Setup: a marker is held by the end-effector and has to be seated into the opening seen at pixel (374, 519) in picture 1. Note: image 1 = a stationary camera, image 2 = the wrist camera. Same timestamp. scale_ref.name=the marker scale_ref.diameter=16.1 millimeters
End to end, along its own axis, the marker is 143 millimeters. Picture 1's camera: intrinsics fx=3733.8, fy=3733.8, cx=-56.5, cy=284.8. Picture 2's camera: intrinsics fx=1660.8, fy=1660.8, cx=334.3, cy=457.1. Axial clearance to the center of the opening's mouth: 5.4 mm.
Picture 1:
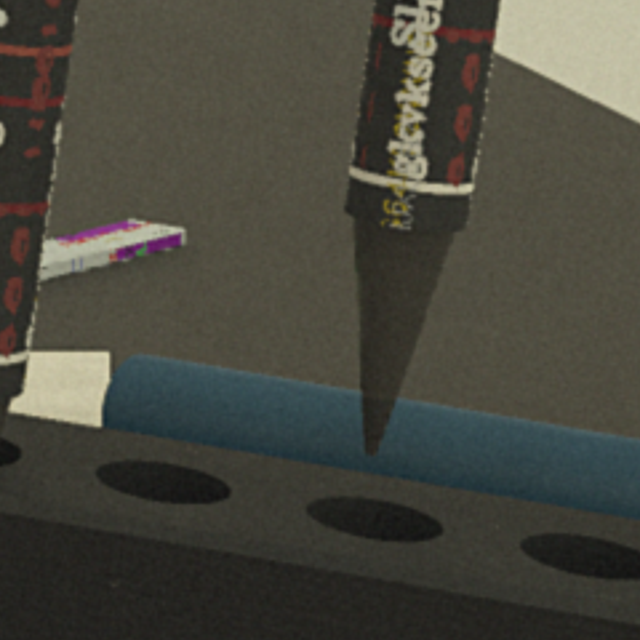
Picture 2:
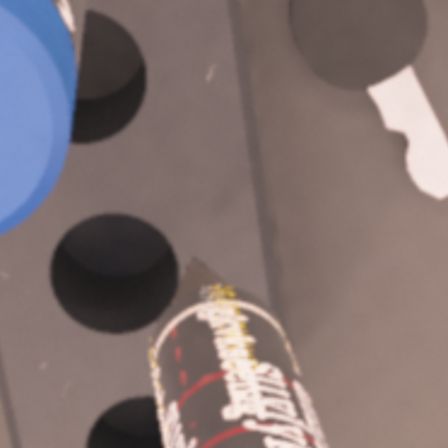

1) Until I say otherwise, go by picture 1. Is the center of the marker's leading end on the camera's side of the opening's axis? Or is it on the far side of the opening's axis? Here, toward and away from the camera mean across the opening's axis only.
far side

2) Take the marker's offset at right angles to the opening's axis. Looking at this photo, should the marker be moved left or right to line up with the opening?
It should be moved right.

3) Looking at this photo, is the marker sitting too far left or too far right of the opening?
It's sitting too far left.

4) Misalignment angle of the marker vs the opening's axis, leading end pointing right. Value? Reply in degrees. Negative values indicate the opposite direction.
1

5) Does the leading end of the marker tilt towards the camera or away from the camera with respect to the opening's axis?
towards

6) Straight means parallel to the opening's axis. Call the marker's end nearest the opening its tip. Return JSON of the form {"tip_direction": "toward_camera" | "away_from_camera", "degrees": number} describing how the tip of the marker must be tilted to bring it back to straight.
{"tip_direction": "away_from_camera", "degrees": 4}

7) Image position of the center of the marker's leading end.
[370, 453]

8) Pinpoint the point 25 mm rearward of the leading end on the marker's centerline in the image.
[397, 268]

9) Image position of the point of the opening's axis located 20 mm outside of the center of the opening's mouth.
[398, 371]

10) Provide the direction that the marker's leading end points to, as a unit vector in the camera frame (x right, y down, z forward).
[-0.12, 0.98, 0.18]

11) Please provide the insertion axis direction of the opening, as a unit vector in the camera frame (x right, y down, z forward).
[-0.13, 0.96, 0.24]

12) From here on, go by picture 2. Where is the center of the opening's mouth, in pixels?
[114, 274]

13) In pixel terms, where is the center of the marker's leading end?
[193, 262]

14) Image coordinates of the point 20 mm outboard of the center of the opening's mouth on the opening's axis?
[113, 330]

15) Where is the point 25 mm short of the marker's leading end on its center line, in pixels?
[212, 329]

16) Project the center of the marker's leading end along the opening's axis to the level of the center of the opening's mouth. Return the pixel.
[192, 249]

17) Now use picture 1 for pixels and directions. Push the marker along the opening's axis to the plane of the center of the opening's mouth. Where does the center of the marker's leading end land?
[364, 492]
